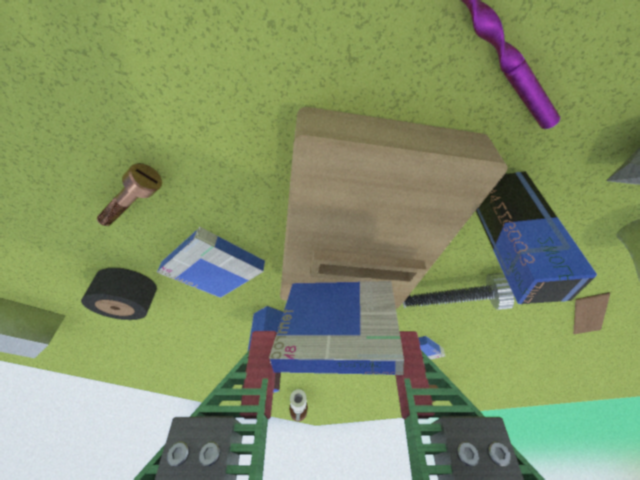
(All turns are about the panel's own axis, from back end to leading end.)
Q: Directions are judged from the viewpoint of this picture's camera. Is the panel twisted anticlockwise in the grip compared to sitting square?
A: yes

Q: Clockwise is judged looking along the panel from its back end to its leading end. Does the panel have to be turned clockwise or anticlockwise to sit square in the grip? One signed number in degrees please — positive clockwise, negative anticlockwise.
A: 6.3

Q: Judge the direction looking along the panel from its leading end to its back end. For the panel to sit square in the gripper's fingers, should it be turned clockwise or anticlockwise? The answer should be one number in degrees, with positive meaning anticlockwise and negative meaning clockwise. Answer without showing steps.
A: 6.3
